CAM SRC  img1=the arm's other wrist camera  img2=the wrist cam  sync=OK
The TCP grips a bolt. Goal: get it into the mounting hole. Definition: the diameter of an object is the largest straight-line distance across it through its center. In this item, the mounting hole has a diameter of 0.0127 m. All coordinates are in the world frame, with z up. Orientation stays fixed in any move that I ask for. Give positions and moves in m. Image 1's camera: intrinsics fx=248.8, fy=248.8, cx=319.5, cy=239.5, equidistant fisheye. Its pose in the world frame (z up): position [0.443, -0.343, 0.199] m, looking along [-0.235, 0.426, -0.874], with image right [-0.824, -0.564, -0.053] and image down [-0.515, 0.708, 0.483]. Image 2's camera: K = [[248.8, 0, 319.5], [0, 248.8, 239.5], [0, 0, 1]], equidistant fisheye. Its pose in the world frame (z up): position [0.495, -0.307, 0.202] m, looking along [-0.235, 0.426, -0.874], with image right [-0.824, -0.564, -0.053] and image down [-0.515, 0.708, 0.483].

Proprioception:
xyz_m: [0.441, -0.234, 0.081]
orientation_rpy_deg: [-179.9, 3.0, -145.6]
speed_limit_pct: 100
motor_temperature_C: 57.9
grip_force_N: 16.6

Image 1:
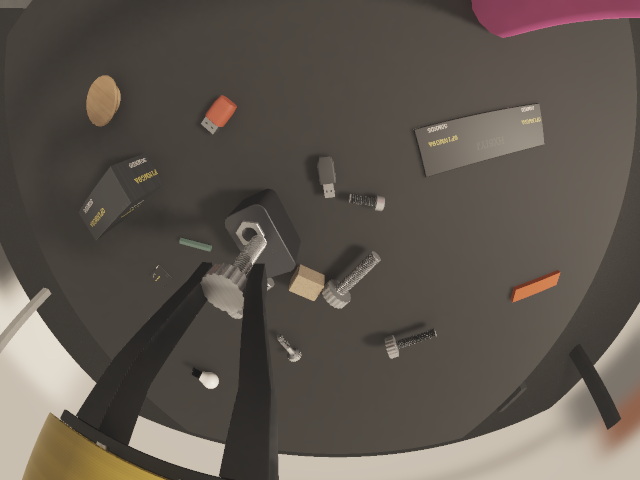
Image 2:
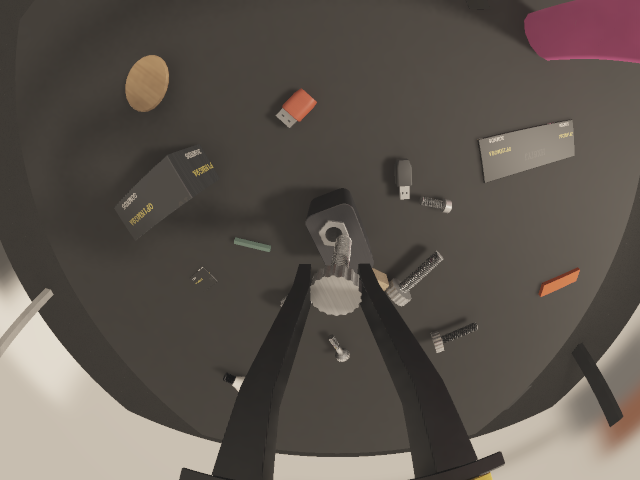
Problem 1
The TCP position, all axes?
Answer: [0.441, -0.234, 0.081]
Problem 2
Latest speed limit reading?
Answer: 100%
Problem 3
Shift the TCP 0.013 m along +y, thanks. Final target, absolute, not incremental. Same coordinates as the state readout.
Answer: [0.441, -0.221, 0.081]
